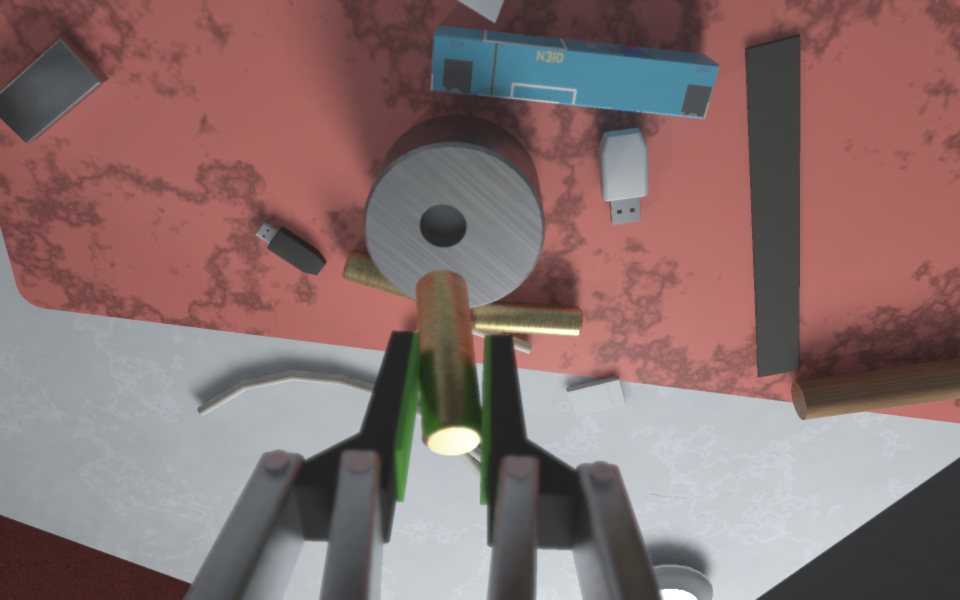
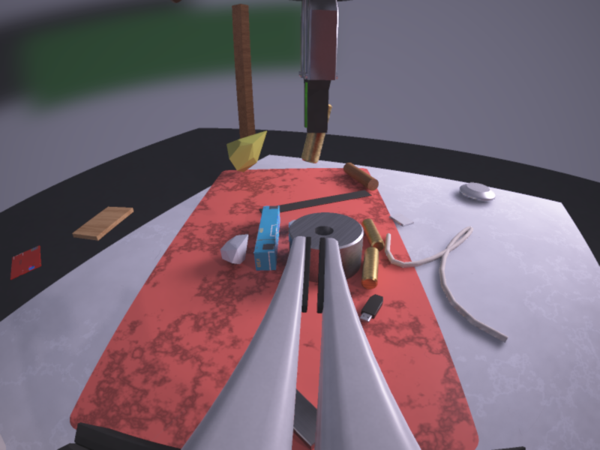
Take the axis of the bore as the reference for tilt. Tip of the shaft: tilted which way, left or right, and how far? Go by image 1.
9° to the left

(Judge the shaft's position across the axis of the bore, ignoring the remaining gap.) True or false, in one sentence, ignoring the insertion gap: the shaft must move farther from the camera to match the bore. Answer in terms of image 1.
True, it must move farther from the camera.

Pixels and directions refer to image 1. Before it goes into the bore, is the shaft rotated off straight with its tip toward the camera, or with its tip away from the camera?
It's rotated with its tip toward the camera.

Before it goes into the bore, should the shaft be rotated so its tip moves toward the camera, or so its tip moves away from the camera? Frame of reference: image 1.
It should be rotated so its tip moves away from the camera.

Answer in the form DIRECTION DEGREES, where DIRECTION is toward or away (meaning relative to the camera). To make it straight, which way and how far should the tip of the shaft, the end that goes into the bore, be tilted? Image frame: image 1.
away 15

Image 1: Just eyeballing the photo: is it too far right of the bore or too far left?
It's too far right.
